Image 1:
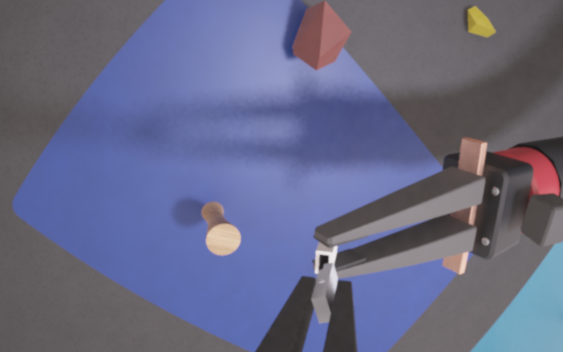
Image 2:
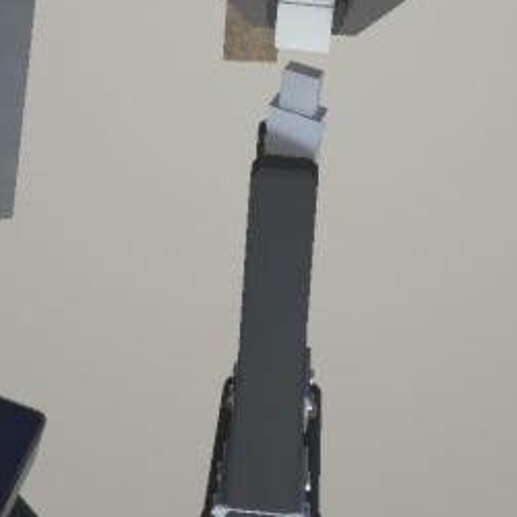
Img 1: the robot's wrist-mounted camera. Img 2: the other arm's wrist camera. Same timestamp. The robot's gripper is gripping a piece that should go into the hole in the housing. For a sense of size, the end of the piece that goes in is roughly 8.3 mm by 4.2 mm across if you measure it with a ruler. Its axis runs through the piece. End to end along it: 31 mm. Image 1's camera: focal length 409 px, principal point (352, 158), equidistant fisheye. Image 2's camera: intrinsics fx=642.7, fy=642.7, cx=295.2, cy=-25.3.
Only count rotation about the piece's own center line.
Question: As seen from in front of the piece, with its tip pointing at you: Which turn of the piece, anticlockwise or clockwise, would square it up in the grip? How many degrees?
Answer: Anticlockwise, 17.9°
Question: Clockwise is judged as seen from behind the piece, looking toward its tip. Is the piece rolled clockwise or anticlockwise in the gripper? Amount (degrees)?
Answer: Anticlockwise, 17.9°
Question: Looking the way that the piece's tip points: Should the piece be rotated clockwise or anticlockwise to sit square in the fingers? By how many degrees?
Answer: Clockwise, 17.9°
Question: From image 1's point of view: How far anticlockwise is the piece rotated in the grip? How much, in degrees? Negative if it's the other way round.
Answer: +17.9
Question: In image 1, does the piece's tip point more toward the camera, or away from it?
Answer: Away
